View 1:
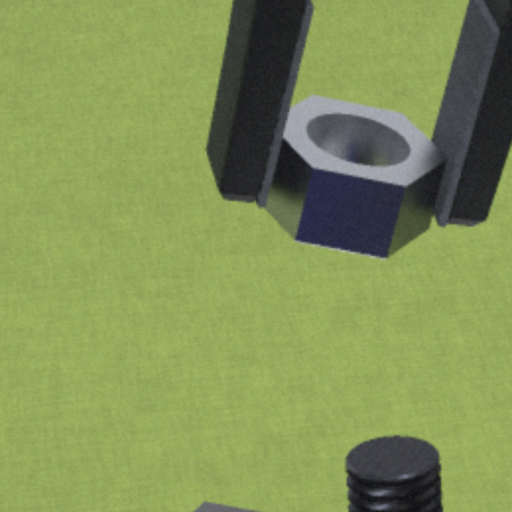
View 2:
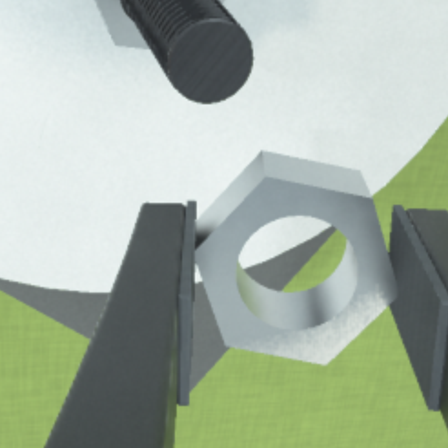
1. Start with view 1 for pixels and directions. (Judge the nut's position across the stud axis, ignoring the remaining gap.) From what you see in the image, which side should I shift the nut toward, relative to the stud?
The right

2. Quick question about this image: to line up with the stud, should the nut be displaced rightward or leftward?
It should be displaced rightward.

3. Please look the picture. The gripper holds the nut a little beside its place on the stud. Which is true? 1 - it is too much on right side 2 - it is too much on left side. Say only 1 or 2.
2

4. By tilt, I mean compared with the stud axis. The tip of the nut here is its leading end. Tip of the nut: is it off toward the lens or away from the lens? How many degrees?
Away from the lens, 6°

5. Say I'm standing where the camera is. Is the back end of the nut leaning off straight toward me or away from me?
Toward

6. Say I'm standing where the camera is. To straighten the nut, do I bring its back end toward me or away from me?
Away

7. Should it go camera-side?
Yes.

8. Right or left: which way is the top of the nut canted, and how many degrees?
Right, 16 degrees

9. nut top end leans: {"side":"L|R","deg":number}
{"side":"R","deg":16}
